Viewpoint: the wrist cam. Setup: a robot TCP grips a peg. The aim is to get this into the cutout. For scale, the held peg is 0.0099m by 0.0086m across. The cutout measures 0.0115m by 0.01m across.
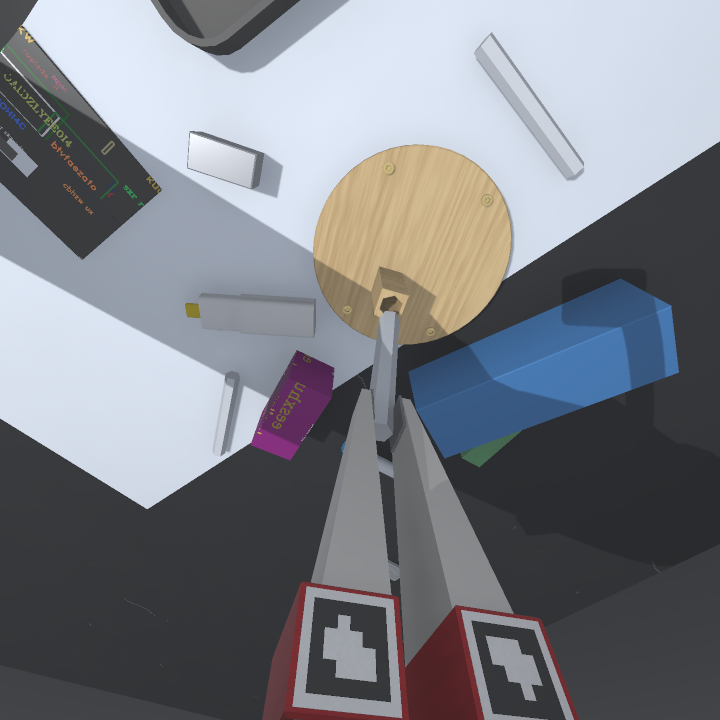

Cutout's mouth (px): (391, 306)

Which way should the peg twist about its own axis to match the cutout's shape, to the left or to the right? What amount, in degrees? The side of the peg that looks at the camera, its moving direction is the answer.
17 deg left

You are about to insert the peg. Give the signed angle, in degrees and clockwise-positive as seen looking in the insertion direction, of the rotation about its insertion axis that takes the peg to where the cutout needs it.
-17°
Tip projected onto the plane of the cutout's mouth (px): (389, 316)

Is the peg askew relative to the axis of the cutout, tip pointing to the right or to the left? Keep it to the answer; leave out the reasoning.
Right

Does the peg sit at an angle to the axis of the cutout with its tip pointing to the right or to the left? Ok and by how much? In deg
8 deg right
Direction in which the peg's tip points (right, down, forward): [0.11, -0.60, 0.79]

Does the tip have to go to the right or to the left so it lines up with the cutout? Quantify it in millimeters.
1.9 mm right

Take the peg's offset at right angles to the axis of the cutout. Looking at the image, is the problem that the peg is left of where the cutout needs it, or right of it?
It's left of it.
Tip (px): (389, 318)

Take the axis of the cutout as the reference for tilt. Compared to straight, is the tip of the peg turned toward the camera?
Yes
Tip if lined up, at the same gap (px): (391, 308)
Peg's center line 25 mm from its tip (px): (386, 347)

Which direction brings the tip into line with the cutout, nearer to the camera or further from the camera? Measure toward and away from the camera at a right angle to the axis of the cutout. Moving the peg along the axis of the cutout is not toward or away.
Nearer

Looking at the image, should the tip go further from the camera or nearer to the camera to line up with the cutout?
Nearer
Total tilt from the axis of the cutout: 9 deg
